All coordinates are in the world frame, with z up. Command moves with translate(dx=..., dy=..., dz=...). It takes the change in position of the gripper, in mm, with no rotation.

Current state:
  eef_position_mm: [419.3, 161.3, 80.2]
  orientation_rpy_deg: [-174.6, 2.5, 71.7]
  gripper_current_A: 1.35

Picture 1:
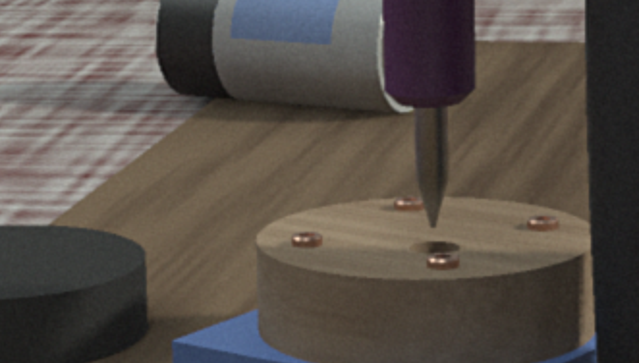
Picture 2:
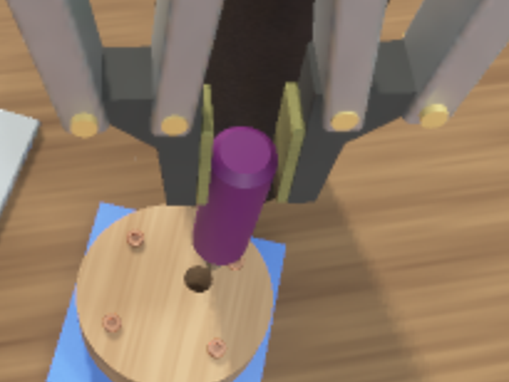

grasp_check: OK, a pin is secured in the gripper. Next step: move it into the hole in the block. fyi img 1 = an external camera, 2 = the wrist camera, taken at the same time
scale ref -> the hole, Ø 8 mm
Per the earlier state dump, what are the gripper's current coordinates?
[419.3, 161.3, 80.2]
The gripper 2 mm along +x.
translate(dx=2.0, dy=0.0, dz=0.0)
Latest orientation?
[-174.6, 2.5, 71.7]
